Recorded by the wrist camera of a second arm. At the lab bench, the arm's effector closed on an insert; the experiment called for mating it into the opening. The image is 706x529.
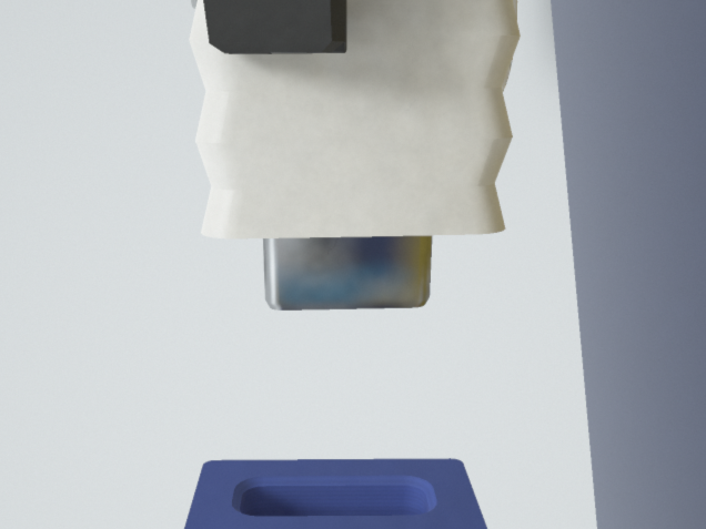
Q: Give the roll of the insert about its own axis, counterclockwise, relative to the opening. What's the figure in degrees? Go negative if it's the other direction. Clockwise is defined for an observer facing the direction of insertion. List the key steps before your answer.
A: Across its tip, its midline runs from (269, 303) to (423, 300)
Matched to the opening, that would run from (269, 303) to (423, 301)
So it's rolled about 2° counterclockwise
Answer: 2
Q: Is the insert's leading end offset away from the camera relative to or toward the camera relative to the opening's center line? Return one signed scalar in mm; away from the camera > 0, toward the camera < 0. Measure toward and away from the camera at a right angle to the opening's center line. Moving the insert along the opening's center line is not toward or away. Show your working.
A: Tip at (346, 302), opening at (333, 494)
Gap along the axis ≈ 20.0 mm
Pushed straight in, it lands at (346, 433)
Its miss has a component of 61.3 px away from the camera
Scale that way ≈ 3.23 px/mm
Offset = 61.3 / 3.23 = 19.0 mm
Answer: 19.0
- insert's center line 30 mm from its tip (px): (347, 70)
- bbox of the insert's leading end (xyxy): [268, 294, 427, 310]
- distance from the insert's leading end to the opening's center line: 19.0 mm
